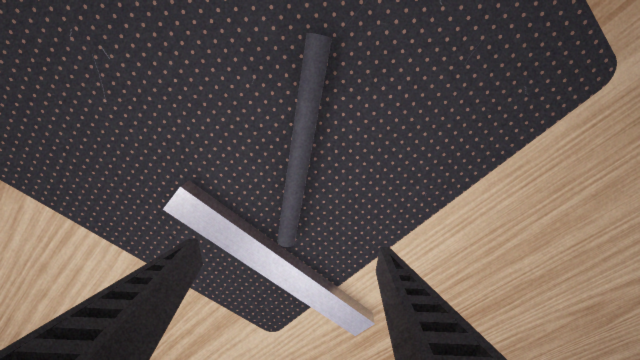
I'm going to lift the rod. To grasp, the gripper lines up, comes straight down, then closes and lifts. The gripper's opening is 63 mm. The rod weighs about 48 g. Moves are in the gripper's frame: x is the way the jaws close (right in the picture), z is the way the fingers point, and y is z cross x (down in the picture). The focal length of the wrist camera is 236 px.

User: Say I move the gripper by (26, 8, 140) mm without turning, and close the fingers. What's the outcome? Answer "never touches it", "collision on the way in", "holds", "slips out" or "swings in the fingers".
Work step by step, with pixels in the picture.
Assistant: Open fingertips: (304, 154) and (373, 157)
Their height above the table: 6 mm
Way in: a finger hits the rod at (299, 155).
Answer: collision on the way in

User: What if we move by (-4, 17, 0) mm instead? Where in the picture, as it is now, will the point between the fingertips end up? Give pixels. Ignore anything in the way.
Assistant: (280, 288)

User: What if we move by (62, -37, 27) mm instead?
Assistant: (453, 141)
